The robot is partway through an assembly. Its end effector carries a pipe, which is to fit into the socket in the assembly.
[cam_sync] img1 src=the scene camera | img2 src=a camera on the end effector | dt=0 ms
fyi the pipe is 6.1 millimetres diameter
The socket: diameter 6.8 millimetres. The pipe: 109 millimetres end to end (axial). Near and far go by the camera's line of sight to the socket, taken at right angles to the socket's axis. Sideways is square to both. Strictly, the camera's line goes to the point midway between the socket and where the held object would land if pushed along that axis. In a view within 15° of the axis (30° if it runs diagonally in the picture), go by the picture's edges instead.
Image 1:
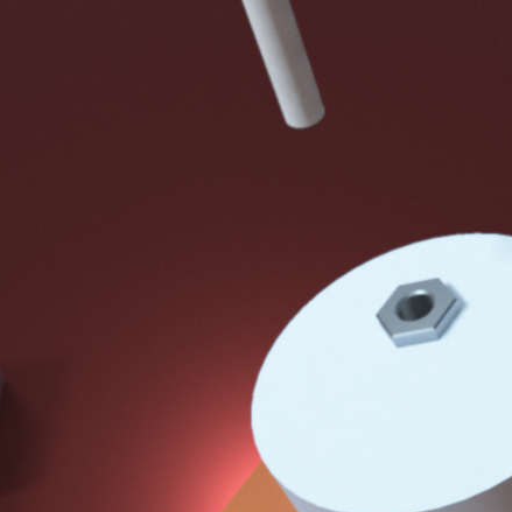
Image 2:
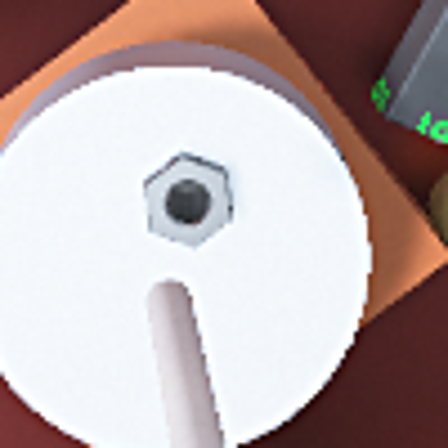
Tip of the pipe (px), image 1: (305, 114)
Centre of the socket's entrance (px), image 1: (415, 305)
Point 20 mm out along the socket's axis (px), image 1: (377, 223)
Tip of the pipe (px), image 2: (168, 300)
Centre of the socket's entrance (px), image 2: (187, 203)
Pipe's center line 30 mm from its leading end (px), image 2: (193, 420)
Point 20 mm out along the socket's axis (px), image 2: (189, 244)
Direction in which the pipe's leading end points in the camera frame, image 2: [-0.15, -0.17, 0.97]
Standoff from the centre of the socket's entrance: 44.0 mm
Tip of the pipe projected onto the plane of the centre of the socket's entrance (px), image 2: (168, 200)
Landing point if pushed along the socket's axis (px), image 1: (398, 311)
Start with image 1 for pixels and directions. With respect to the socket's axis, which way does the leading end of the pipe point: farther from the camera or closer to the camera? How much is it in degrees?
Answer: Farther, 6 degrees
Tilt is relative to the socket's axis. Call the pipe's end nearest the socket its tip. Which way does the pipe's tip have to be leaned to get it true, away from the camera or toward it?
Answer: Toward
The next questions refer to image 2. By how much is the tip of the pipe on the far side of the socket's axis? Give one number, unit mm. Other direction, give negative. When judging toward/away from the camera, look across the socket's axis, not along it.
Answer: -0.5
